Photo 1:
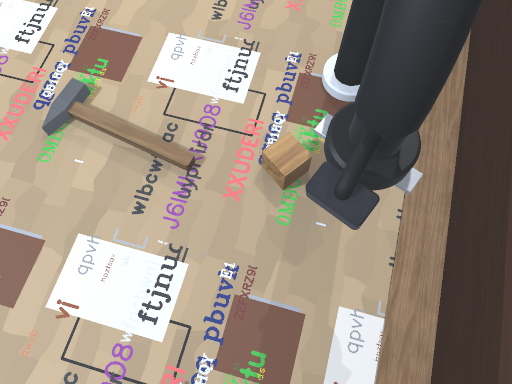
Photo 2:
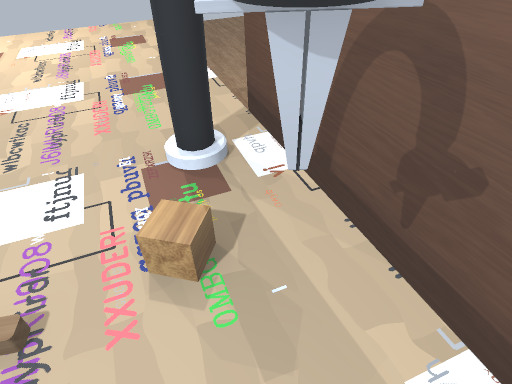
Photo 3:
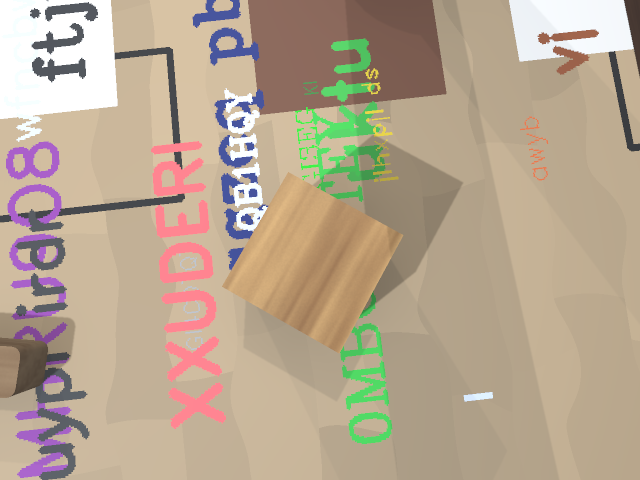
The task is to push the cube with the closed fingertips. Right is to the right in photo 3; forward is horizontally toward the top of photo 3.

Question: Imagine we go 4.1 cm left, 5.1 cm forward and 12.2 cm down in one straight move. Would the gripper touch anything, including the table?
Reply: No
